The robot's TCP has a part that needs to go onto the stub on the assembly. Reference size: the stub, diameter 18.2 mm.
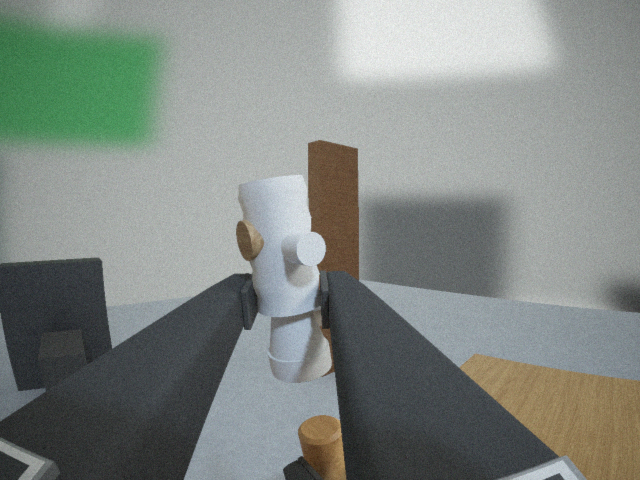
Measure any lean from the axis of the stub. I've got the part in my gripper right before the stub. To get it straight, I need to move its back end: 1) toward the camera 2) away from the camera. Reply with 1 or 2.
1

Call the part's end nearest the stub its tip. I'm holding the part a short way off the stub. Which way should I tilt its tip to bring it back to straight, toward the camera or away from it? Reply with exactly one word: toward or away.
away

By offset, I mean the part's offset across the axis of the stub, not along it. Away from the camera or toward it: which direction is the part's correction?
Toward the camera.

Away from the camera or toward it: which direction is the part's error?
Away from the camera.

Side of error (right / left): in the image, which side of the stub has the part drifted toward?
Left

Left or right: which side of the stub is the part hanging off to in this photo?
left

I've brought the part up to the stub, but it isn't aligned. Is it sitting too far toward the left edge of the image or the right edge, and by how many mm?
The left edge, 3 mm
